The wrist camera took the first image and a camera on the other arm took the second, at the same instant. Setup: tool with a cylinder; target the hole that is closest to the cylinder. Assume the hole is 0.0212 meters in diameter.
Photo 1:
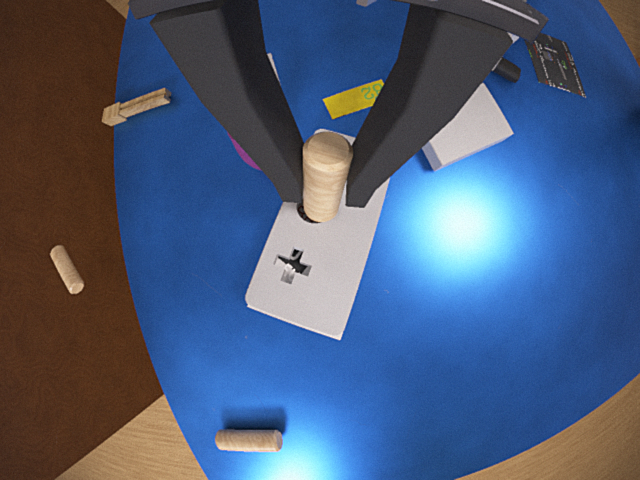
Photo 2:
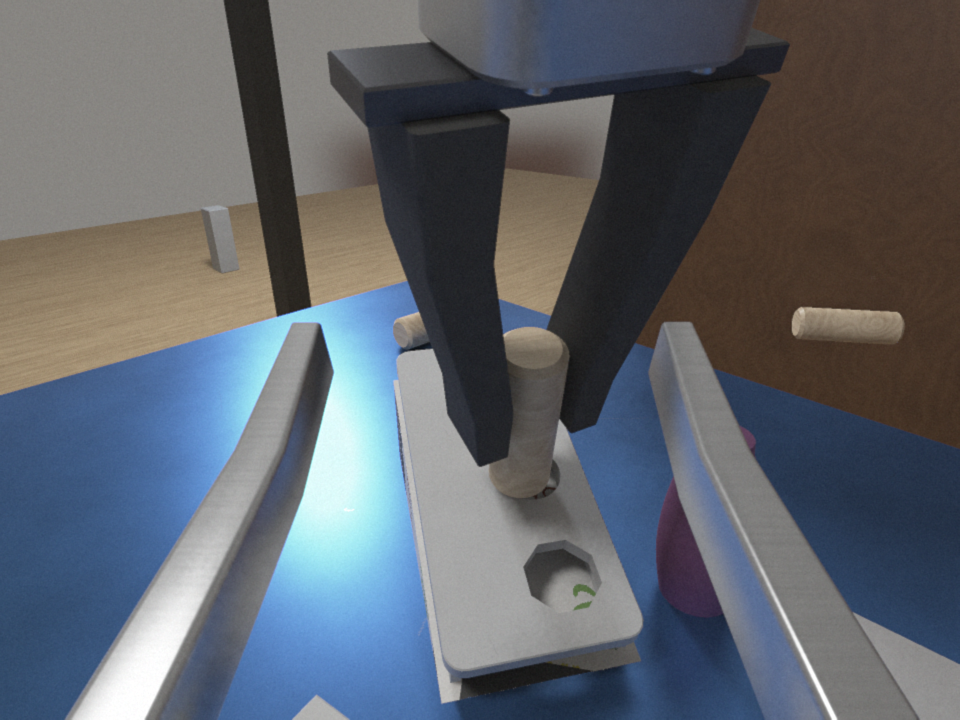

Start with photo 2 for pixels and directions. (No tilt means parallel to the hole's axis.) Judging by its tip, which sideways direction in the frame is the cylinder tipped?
Right

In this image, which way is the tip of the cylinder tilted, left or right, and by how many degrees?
Right, 2 degrees

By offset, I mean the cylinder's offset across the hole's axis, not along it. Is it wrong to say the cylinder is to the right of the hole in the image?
Yes

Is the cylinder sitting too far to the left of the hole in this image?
Yes

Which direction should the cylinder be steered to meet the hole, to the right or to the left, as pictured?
It should be steered to the right.

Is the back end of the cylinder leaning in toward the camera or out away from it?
toward

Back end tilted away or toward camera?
toward

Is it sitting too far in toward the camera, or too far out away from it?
Too far in toward the camera
